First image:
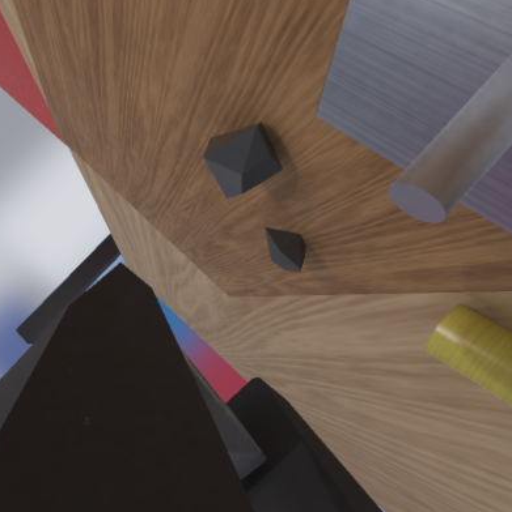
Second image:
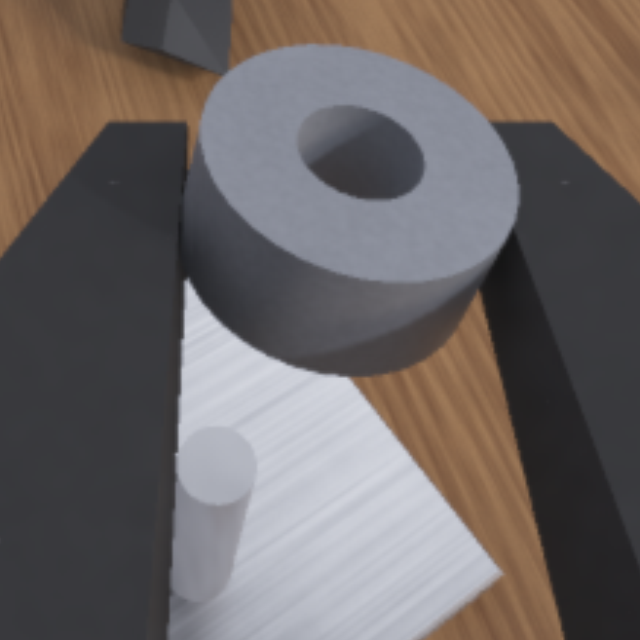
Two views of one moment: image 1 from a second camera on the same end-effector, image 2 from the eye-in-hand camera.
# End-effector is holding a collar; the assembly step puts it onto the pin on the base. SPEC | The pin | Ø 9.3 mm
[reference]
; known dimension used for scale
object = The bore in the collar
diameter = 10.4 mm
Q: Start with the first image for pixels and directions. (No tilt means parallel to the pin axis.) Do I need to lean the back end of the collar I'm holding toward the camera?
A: Yes.

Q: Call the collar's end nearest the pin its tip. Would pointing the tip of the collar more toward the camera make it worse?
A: Yes

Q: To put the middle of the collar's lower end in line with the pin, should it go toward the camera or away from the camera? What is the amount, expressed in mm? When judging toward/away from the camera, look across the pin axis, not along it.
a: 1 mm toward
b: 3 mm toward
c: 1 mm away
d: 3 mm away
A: d

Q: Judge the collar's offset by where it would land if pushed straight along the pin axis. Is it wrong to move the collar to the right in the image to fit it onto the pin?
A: No

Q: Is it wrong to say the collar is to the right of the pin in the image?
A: Yes

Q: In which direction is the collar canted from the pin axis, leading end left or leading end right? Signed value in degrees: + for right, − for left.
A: 8

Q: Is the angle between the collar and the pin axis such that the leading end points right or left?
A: right

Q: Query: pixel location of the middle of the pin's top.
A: (415, 203)

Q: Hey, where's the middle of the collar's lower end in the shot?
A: (207, 383)

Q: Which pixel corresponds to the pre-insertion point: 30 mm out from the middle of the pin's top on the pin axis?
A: (294, 336)

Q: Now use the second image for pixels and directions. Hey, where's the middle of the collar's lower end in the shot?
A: (323, 249)

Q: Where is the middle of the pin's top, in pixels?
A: (216, 464)

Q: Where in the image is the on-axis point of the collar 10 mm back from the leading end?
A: (354, 169)

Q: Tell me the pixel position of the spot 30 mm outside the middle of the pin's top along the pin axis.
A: (241, 333)

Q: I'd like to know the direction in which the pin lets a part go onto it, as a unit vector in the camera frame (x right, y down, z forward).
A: [-0.09, 0.68, 0.73]

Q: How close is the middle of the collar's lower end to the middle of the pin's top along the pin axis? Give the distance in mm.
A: 45 mm

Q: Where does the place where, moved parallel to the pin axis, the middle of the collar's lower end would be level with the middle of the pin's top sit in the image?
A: (265, 468)

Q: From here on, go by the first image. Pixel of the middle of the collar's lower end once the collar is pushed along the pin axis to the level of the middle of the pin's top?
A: (396, 178)
